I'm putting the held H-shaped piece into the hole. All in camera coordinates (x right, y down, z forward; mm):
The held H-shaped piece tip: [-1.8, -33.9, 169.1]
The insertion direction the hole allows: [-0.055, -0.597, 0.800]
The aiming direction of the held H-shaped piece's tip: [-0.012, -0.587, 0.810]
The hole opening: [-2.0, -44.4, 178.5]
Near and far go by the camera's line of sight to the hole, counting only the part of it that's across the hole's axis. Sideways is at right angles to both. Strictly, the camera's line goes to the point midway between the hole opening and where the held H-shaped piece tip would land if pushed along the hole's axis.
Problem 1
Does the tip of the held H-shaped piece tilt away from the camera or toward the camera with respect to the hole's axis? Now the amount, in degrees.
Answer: Away, 1 deg
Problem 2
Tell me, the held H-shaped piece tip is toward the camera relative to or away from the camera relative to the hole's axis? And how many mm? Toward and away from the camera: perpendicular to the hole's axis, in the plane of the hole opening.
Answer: Away, 2.7 mm
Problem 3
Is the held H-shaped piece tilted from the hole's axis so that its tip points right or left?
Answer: Right
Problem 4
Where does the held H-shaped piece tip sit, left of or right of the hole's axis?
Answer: Left
